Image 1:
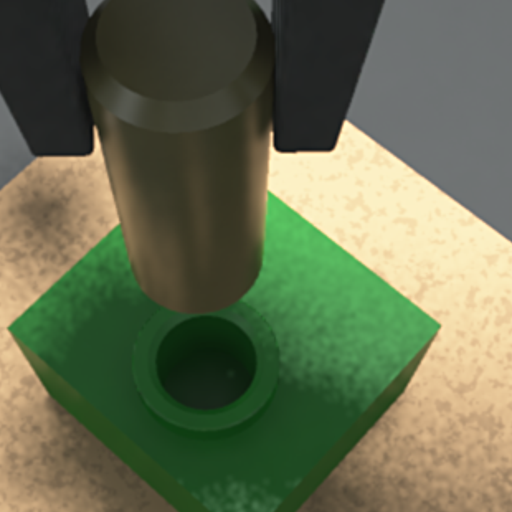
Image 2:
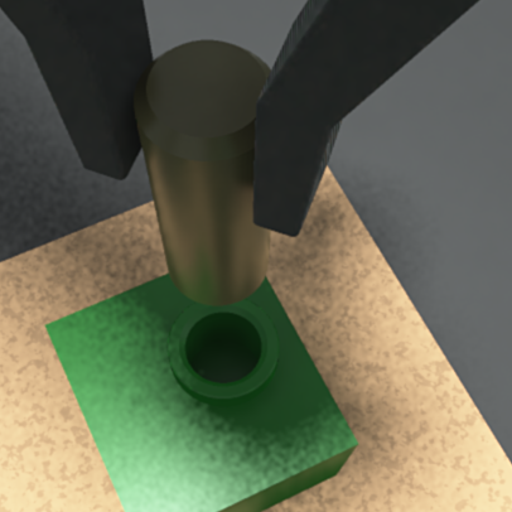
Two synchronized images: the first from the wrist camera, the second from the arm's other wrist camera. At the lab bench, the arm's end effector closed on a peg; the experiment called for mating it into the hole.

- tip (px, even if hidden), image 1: (197, 259)
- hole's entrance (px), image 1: (206, 359)
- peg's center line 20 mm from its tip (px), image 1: (189, 181)
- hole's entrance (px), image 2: (223, 344)
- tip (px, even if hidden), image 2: (218, 265)
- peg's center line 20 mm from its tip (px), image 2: (214, 203)
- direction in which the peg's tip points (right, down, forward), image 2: [-0.01, 0.29, 0.96]
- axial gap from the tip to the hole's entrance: 40 mm
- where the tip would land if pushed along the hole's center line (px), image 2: (223, 344)
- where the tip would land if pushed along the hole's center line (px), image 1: (205, 359)
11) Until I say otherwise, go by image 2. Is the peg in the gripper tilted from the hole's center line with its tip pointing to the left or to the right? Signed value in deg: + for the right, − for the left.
0
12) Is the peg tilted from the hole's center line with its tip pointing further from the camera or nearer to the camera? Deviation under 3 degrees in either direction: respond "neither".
neither
